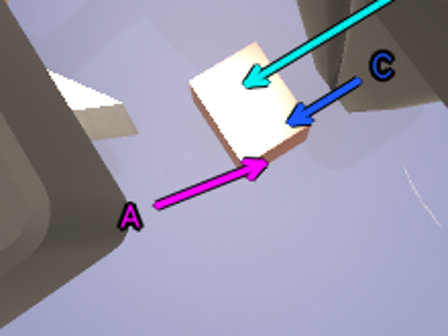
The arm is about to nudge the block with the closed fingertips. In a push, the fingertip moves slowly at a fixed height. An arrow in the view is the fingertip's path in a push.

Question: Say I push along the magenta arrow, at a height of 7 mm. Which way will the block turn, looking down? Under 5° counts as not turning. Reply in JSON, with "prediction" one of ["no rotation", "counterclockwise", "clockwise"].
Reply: {"prediction": "counterclockwise"}
